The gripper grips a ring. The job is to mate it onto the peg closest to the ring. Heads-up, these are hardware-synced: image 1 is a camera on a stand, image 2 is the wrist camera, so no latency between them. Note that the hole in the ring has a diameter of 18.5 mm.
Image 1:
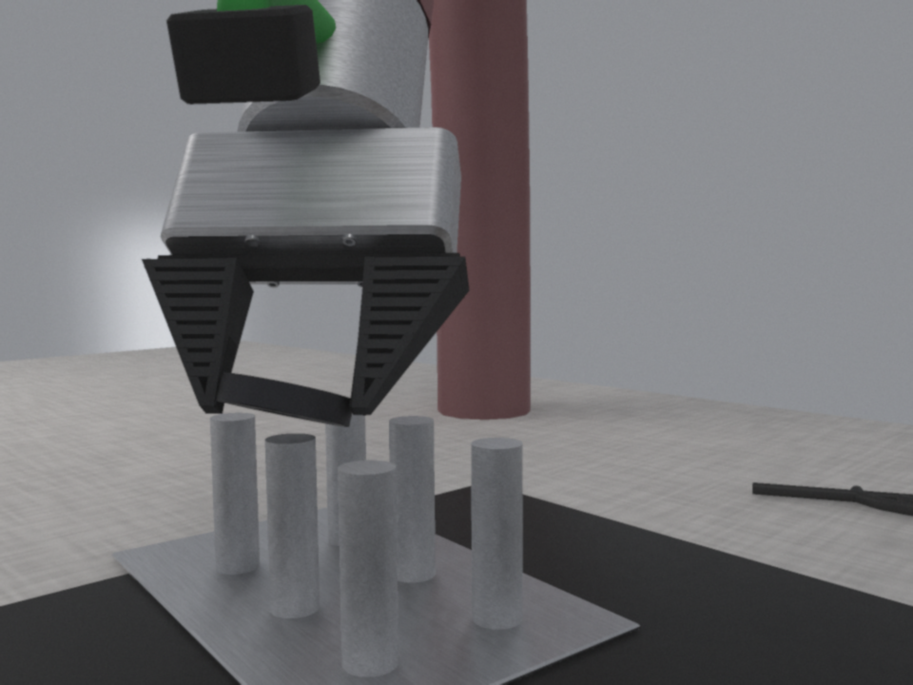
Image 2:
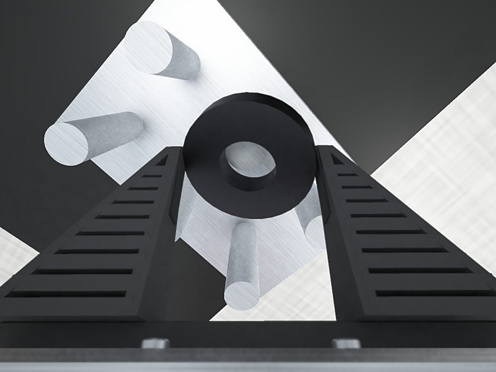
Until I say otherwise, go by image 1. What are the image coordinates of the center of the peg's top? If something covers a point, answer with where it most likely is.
(290, 438)
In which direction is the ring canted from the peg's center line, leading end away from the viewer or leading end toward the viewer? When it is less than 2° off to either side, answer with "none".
Toward
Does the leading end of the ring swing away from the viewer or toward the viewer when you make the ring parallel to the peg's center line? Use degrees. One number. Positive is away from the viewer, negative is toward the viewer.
12
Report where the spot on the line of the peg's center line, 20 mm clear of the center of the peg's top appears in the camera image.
(288, 377)
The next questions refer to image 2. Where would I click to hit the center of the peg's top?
(245, 149)
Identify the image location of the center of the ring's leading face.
(251, 154)
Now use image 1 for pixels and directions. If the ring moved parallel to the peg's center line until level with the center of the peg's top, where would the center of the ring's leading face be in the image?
(284, 438)
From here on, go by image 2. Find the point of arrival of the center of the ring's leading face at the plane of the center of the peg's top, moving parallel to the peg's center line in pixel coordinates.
(251, 150)
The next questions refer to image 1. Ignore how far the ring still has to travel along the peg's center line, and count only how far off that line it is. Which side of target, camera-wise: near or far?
Far.
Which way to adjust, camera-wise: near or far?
Near.
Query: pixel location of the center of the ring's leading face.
(283, 414)
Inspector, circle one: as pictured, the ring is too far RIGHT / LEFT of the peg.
Left
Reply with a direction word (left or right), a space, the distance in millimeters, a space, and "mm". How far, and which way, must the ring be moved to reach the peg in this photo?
right 1.9 mm
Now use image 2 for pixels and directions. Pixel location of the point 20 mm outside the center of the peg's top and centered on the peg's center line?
(245, 163)
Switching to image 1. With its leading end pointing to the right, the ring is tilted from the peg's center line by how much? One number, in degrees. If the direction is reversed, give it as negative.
-14
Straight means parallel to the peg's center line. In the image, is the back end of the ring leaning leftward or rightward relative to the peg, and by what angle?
Rightward, 14°
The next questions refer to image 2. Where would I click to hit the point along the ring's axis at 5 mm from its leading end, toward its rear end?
(249, 161)
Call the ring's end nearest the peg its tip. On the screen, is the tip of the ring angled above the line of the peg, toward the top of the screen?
Yes
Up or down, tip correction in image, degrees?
Down 16°
